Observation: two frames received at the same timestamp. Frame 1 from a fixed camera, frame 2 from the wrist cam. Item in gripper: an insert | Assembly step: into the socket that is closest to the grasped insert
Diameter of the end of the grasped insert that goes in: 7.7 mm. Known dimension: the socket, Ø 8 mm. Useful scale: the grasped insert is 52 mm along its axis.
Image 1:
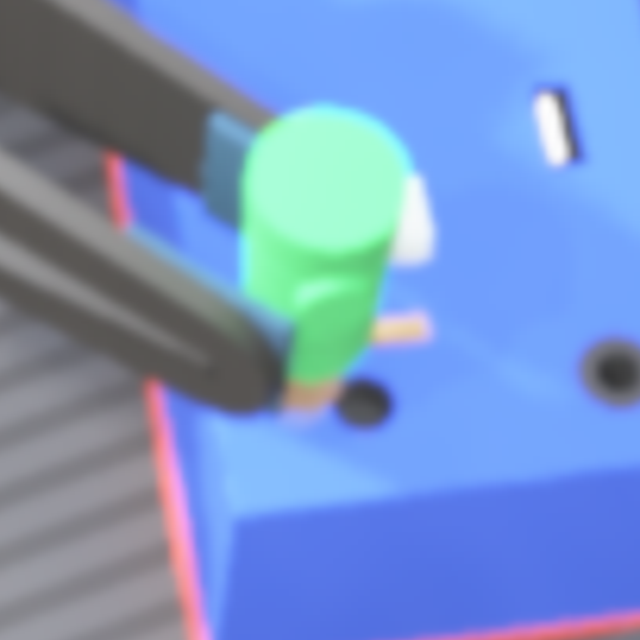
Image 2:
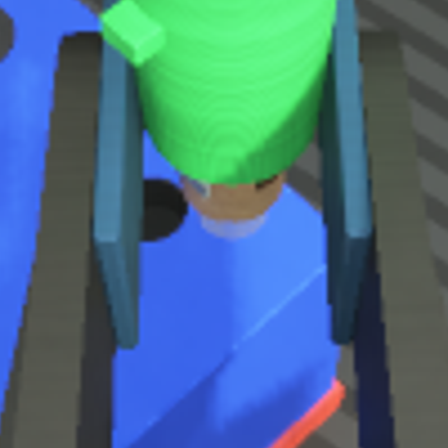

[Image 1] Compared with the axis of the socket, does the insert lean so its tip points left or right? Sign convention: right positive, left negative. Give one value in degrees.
0

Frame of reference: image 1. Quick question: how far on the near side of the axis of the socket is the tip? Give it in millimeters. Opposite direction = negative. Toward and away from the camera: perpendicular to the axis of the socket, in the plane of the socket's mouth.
6.5

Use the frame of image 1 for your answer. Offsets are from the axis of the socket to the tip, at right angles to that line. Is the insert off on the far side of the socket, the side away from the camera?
No
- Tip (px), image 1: (296, 401)
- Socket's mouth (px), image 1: (363, 403)
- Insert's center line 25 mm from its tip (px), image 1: (311, 298)
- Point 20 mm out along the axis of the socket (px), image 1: (379, 323)
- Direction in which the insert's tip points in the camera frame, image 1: [-0.14, 0.56, 0.82]
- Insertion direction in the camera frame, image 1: [-0.15, 0.56, 0.81]
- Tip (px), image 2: (232, 207)
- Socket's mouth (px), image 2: (150, 208)
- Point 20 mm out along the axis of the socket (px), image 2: (137, 111)
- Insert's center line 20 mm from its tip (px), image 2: (231, 103)
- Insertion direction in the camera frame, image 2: [-0.01, 0.56, 0.83]
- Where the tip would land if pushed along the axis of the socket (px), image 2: (233, 247)
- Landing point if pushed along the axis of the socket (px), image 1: (290, 436)
